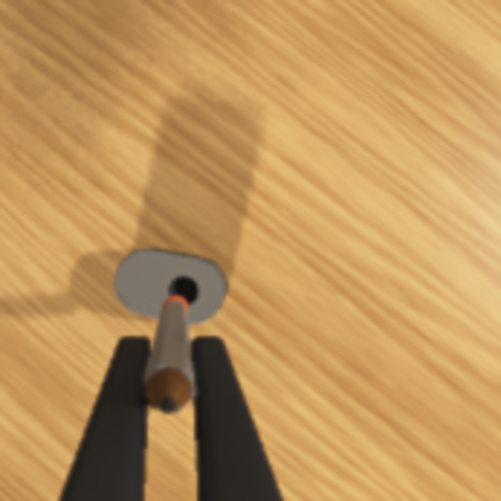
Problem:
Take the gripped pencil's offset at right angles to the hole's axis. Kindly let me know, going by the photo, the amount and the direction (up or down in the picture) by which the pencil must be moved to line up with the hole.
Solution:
Up, 3.0 mm

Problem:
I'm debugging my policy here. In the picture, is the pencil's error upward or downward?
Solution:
Downward

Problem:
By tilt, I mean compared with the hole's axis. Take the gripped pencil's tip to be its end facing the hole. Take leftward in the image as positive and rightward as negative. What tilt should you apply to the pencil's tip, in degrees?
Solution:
-6°

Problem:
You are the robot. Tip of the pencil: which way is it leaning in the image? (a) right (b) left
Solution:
b
